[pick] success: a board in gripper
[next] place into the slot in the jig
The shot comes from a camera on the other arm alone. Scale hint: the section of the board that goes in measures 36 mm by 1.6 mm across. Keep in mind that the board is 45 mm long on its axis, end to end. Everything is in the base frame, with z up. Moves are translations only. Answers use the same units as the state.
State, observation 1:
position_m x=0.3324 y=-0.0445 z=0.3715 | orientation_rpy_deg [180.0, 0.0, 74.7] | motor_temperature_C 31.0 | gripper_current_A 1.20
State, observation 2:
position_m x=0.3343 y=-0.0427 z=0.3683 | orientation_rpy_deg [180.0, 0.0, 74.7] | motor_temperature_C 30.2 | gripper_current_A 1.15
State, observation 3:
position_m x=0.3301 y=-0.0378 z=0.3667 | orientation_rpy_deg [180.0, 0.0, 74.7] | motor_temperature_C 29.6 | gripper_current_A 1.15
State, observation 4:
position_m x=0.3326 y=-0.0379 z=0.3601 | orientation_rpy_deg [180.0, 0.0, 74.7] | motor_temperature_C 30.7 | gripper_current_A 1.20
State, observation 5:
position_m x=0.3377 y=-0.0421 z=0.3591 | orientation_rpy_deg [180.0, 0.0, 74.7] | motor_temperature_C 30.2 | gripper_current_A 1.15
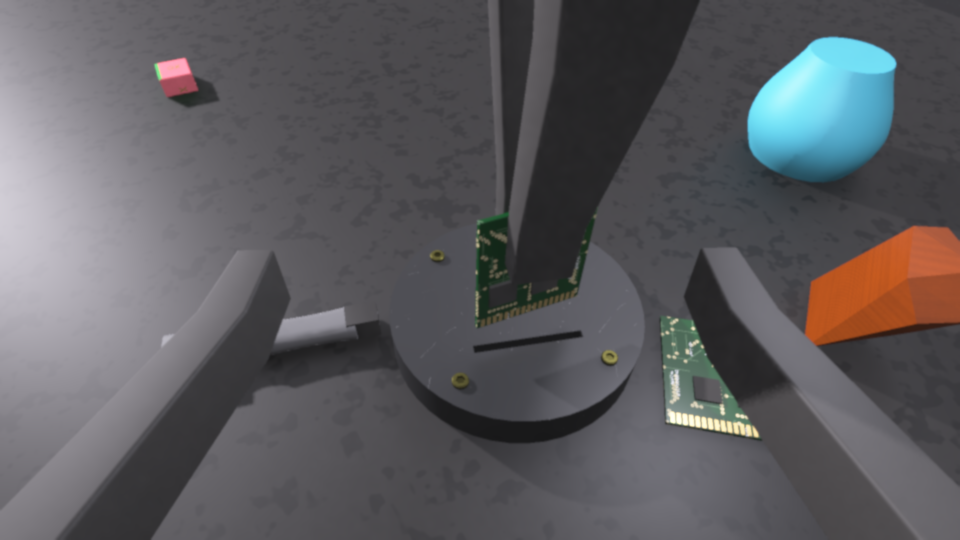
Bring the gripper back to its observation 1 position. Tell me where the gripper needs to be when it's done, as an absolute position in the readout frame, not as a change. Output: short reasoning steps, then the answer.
Now at x=0.3377 y=-0.0421 z=0.3591
Move by x=-0.0053 y=-0.0024 z=0.0124
x: 0.3377 - 0.0053 = 0.3324
y: -0.0421 - 0.0024 = -0.0445
z: 0.3591 + 0.0124 = 0.3715
So: x=0.3324 y=-0.0445 z=0.3715

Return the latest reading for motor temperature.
30.2 C
